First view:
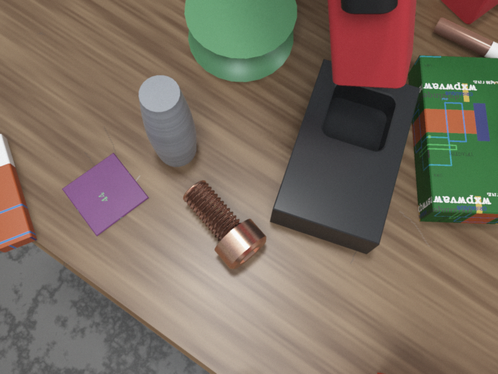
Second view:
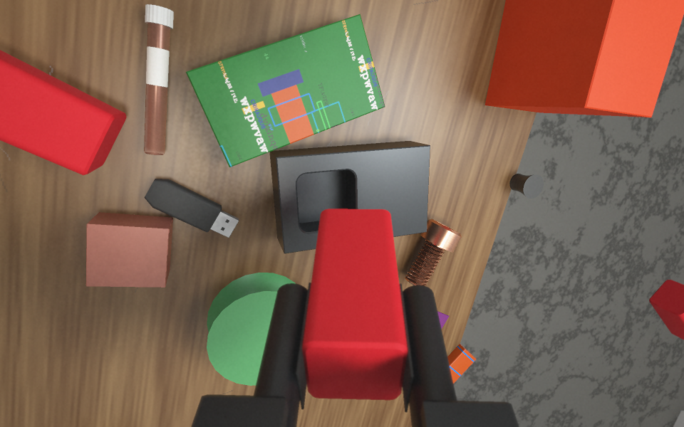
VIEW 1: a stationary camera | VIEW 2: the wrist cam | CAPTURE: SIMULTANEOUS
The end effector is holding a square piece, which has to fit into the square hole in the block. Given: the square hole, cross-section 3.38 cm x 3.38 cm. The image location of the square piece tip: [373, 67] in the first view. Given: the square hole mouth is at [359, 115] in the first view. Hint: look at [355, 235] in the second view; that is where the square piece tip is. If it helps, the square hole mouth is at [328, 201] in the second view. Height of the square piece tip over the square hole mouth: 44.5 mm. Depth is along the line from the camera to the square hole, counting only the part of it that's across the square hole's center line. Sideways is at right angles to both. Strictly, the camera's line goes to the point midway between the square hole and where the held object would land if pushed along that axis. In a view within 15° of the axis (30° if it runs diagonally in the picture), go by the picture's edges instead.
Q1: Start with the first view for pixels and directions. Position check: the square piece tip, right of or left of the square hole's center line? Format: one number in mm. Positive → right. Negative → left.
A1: -4.3
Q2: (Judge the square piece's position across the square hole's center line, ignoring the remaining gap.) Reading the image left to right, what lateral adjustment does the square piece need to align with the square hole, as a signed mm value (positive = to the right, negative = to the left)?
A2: +4.3 mm
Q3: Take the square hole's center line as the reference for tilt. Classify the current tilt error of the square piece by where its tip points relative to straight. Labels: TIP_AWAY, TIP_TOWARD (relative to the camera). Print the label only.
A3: TIP_TOWARD
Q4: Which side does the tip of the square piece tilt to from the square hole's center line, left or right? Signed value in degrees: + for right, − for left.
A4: 21
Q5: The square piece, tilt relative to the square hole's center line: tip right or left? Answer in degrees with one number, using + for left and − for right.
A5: -21
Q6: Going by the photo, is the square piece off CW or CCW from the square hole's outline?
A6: It's off 2° CCW.
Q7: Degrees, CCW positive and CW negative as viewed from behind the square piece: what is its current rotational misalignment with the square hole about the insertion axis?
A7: 2°
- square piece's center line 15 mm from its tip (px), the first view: [373, 37]
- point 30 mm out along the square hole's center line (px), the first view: [374, 86]
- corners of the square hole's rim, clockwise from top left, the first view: [337, 79], [398, 97], [382, 152], [320, 133]
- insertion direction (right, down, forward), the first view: [-0.01, 0.31, 0.95]
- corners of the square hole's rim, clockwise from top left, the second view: [296, 174], [355, 169], [356, 226], [300, 233]
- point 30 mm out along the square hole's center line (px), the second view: [344, 217]
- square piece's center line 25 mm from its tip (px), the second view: [355, 274]
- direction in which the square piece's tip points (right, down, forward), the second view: [0.03, -0.59, 0.81]
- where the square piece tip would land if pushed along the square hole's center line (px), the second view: [328, 209]
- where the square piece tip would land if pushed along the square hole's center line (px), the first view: [351, 112]
